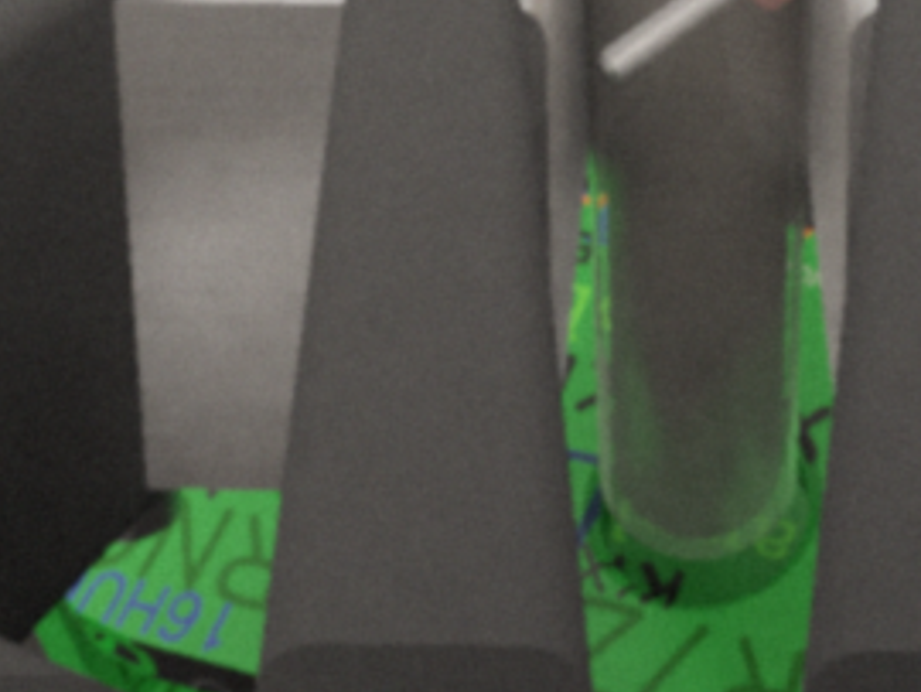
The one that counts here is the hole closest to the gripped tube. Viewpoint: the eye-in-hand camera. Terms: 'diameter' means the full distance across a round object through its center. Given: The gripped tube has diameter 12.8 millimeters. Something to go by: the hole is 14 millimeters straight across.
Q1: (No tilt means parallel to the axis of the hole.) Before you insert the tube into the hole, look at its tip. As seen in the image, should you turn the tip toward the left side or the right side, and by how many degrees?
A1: The right side, 7.7 degrees

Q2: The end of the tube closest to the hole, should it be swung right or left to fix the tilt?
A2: It should be swung right.
